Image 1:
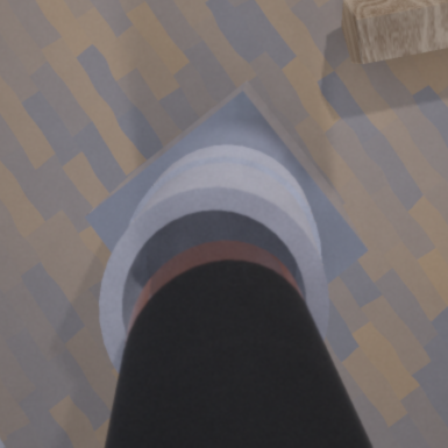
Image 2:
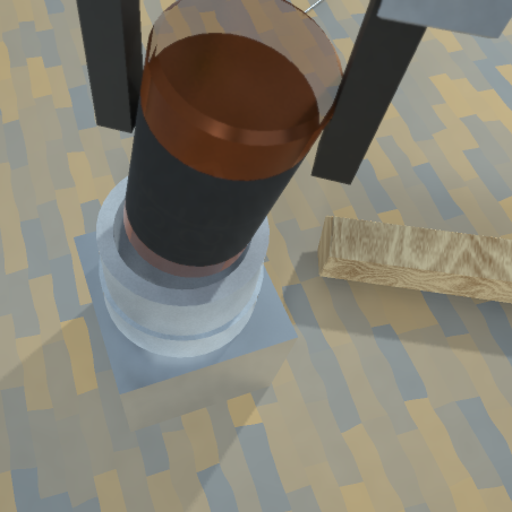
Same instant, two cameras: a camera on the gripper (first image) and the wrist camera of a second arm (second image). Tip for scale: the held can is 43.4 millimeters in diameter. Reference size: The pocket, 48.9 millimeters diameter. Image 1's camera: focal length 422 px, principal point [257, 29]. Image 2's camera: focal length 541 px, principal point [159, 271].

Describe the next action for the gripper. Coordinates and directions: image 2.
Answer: Swing the held can's tail end 8.6° left and 5.0° away from the camera, pivoting on its leading end. Then slide it straight in.
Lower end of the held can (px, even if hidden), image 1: [218, 325]
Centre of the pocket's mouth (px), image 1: [214, 304]
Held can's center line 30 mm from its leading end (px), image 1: [232, 436]
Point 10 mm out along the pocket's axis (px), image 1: [210, 328]
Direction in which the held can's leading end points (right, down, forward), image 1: [-0.17, 0.03, 0.98]
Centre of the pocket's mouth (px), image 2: [182, 227]
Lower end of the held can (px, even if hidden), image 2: [186, 220]
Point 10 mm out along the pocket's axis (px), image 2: [183, 211]
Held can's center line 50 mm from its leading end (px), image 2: [220, 129]
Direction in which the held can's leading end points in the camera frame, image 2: [-0.13, 0.38, 0.92]
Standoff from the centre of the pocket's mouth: 6.7 mm
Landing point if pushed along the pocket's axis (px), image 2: [186, 231]
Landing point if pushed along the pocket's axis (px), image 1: [220, 309]
